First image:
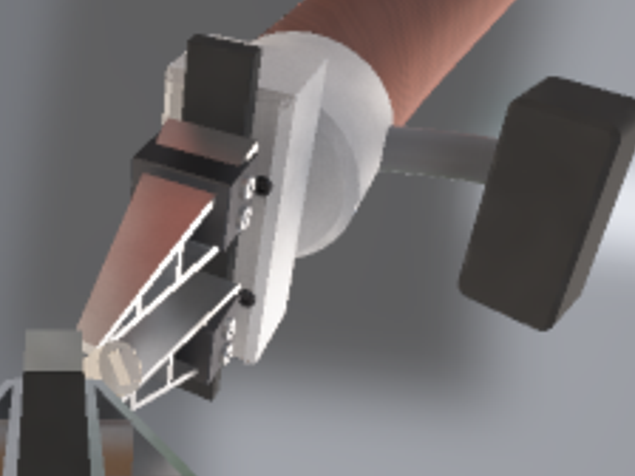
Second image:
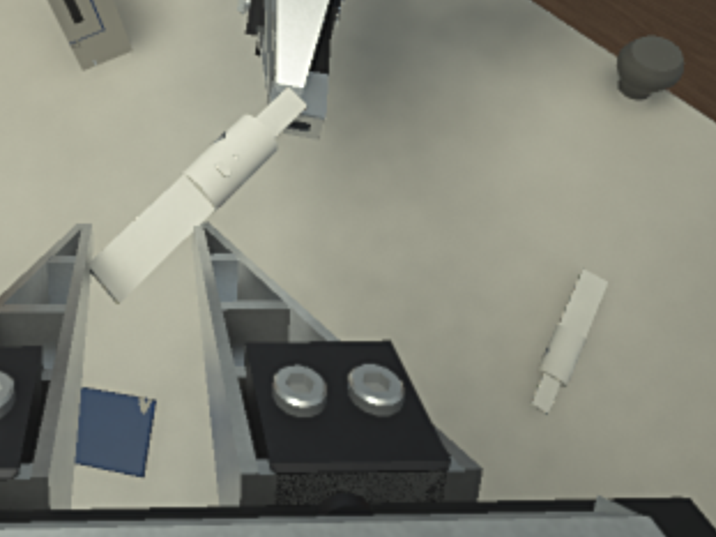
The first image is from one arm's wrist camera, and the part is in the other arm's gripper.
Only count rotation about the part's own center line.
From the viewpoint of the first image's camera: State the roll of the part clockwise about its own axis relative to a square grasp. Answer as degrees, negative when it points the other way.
-17
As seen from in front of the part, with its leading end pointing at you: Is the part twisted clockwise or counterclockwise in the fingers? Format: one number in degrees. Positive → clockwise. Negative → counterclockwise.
-17
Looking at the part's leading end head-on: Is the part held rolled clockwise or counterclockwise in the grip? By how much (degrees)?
Counterclockwise, 17°
